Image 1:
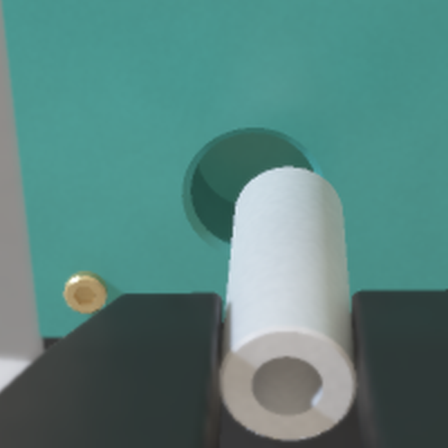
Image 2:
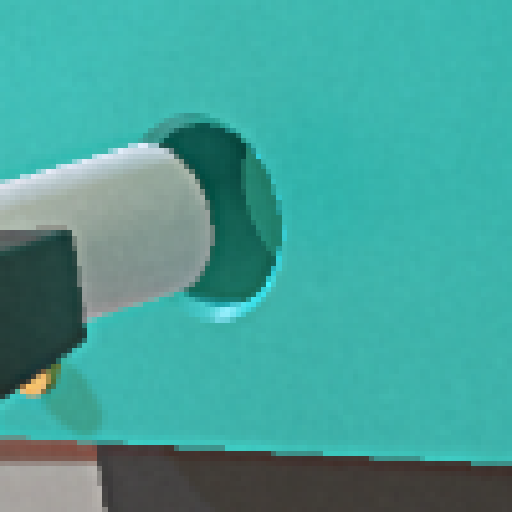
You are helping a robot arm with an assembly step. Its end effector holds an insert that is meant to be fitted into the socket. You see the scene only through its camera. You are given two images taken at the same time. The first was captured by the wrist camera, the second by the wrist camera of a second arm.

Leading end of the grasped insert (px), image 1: (288, 216)
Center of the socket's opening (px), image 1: (253, 195)
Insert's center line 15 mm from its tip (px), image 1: (287, 299)
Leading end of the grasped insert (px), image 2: (155, 218)
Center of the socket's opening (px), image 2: (202, 217)
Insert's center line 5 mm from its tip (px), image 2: (101, 235)
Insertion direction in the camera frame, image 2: [0.74, -0.11, 0.67]
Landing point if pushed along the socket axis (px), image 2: (237, 197)
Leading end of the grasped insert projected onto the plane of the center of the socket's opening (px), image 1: (287, 182)
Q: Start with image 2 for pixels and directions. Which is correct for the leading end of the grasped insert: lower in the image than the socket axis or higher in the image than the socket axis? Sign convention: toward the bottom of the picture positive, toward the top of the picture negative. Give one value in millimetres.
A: -1
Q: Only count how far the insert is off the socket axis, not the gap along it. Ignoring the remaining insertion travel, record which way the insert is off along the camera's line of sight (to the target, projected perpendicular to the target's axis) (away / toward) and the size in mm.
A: Toward, 3 mm
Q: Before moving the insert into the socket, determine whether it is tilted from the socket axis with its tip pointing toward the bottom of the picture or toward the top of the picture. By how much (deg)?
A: 2° up
